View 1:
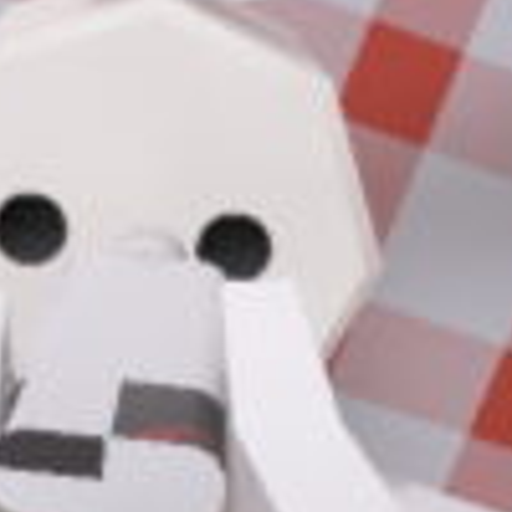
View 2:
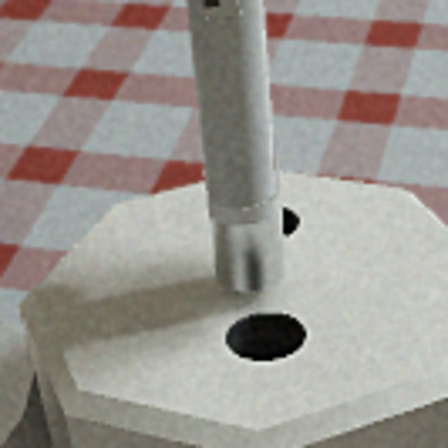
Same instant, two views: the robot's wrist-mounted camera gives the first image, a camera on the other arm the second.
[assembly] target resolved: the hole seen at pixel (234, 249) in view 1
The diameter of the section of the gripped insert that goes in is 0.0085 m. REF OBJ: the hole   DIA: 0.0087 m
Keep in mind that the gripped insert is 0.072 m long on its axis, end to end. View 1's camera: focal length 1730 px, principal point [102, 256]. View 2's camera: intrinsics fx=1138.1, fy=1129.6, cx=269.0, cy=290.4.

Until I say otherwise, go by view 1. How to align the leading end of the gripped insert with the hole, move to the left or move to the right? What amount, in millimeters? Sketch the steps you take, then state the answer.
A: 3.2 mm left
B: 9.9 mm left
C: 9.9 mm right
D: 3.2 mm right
Tip at [150, 258], hole at [234, 249]
Gap along the axis ≈ 2.0 mm
Pushed straight in, it lands at [150, 254]
Its miss has a component of 83.3 px to the left
Scale that way ≈ 8.38 px/mm
Offset = 83.3 / 8.38 = 9.9 mm
Final answer: C
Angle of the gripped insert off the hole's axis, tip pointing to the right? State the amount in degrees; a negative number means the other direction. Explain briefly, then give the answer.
Tip at [150, 258]
50 mm back along its center line: [123, 391]
If it were straight, that would be at [150, 391]
The difference has a component of 27.7 px to the left
At about 11.06 px/mm, that's 27.7 / 11.06 = 2.5 mm
Its tail end leans asin(2.5 / 50) = 3° that way, so its tip points to the right
Final answer: +3
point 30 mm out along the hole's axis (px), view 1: [247, 318]
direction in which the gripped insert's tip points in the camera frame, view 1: [0.08, -0.24, 0.97]
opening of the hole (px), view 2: [265, 335]
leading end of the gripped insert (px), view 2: [251, 274]
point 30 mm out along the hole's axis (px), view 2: [246, 97]
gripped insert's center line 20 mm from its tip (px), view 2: [237, 121]
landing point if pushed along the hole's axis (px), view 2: [252, 287]
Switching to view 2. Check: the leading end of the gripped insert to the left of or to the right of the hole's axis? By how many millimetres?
left, 1.1 mm
